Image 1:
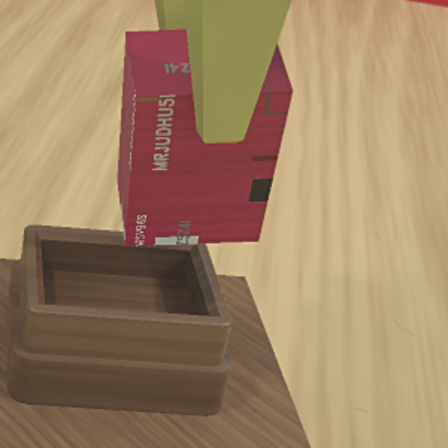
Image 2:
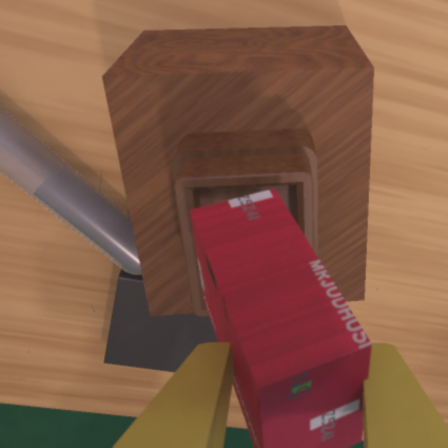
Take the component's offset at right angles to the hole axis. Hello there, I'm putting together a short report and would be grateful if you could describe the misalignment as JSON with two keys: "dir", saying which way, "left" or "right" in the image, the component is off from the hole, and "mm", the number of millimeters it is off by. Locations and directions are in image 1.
{"dir": "right", "mm": 11}
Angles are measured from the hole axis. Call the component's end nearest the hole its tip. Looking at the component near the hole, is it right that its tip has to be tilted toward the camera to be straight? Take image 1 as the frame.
Yes
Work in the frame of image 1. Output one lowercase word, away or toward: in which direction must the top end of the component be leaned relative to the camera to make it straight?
away
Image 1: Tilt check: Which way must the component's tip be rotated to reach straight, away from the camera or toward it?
The tip must be rotated 20° toward the camera.
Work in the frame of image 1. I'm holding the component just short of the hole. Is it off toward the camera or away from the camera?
It's off away from the camera.
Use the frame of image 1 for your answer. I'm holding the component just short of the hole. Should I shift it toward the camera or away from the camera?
I should shift it toward the camera.
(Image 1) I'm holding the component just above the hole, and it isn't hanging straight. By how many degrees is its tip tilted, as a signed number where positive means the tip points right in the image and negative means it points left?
3°
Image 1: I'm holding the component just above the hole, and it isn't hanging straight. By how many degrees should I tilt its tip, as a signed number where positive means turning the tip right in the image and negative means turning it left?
-3°
